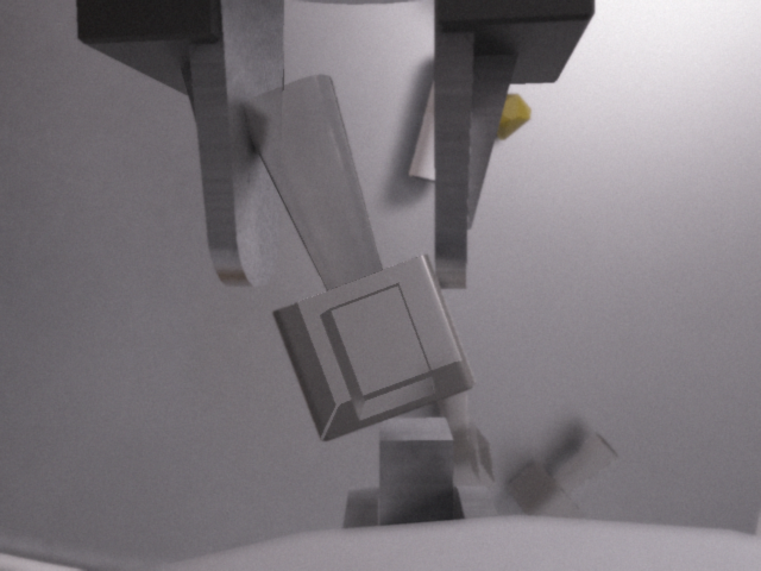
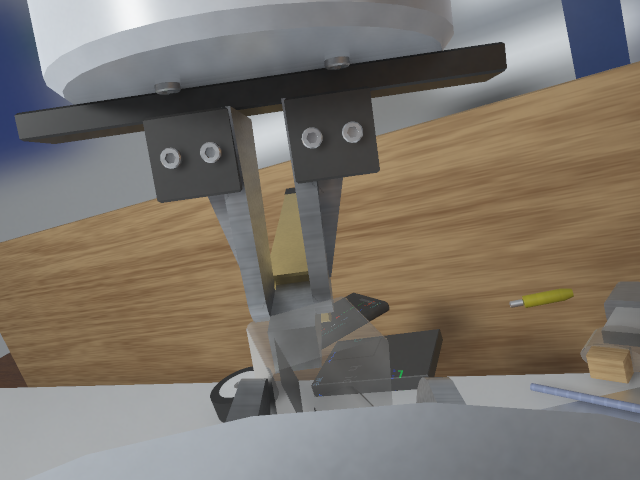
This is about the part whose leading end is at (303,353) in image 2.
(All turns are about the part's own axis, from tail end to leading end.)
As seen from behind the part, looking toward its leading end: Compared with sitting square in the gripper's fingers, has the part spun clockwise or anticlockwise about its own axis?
anticlockwise
